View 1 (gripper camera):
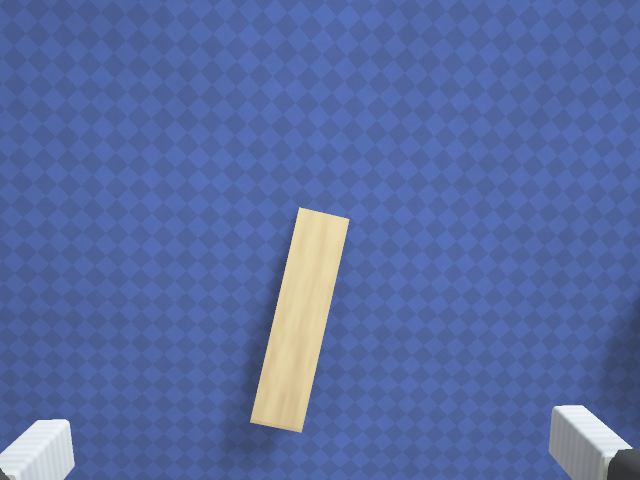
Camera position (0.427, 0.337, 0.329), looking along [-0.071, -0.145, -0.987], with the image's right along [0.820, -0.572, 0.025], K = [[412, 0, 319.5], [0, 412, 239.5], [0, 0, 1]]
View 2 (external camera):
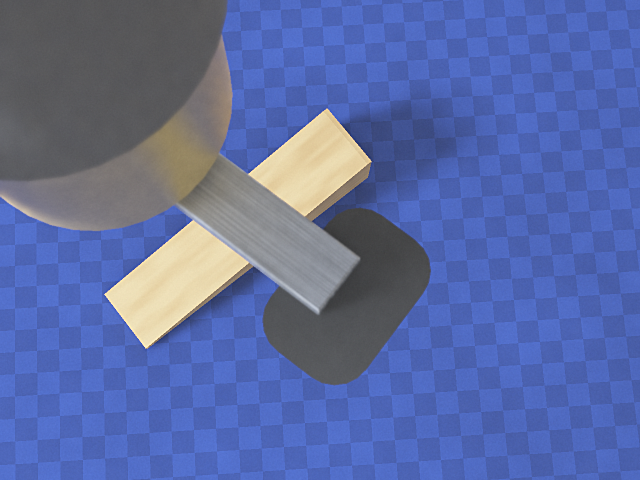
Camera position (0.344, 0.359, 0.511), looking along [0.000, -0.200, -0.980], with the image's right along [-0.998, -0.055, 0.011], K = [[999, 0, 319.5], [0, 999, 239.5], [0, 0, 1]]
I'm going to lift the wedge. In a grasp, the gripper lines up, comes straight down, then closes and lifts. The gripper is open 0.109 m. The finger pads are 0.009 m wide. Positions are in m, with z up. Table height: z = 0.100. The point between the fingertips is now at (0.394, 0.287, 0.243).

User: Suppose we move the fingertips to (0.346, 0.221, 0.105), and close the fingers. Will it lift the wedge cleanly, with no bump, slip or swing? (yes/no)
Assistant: no

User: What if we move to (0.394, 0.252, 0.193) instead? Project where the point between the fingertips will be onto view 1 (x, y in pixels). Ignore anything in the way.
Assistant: (369, 421)

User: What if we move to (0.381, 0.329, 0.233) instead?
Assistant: (171, 312)

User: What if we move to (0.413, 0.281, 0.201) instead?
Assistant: (372, 339)

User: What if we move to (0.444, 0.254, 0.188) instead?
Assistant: (477, 333)
